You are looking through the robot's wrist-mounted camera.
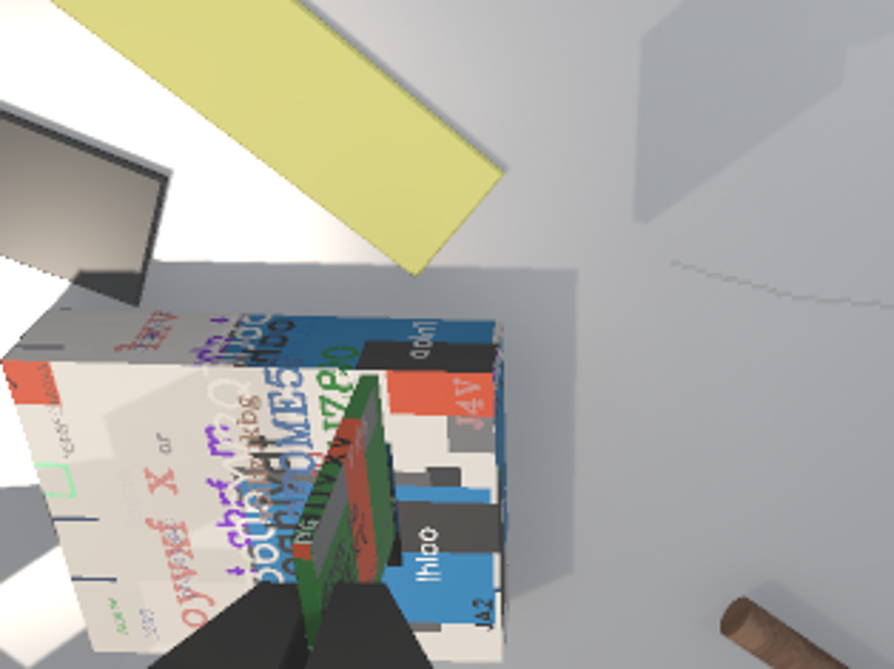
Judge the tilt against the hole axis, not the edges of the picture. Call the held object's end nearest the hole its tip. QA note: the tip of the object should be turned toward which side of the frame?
Left

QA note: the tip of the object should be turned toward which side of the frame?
Left

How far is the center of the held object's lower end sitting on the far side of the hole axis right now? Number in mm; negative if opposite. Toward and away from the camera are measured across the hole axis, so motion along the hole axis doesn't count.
-28.7

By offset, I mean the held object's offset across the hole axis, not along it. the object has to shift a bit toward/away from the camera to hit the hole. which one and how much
away, 28.7 mm
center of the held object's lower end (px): [379, 458]
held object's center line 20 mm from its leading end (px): [342, 560]
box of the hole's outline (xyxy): [374, 441, 403, 566]
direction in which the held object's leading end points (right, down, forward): [0.05, -0.59, 0.81]
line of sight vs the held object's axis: 36 degrees
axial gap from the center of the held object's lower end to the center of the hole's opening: 28.1 mm
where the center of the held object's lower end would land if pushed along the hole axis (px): [411, 349]
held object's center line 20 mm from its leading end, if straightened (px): [348, 560]
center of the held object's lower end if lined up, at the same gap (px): [356, 627]
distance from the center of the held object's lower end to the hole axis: 28.9 mm
